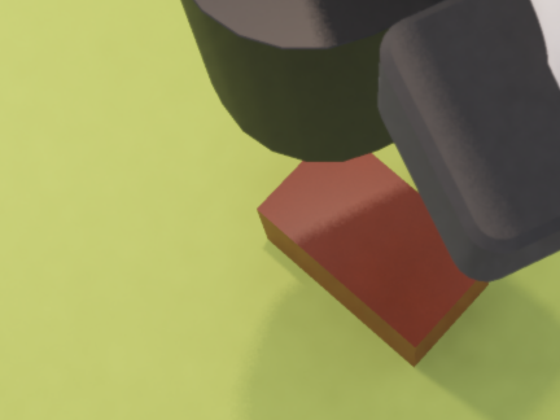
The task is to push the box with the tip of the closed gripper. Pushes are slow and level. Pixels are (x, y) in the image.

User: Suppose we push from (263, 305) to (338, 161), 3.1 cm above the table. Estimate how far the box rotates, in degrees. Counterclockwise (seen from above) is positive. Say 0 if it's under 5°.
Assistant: -51
